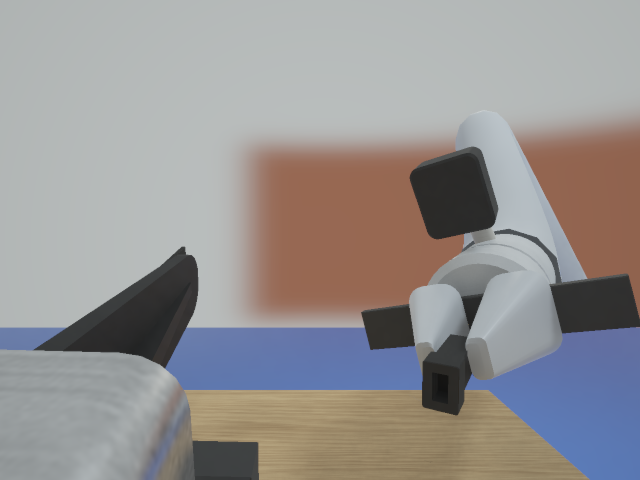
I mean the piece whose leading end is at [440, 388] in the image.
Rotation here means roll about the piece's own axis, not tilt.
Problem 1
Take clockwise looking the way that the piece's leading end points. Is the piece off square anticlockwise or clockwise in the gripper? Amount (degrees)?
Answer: Anticlockwise, 15°
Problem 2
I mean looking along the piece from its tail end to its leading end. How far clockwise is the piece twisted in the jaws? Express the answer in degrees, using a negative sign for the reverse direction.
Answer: -15
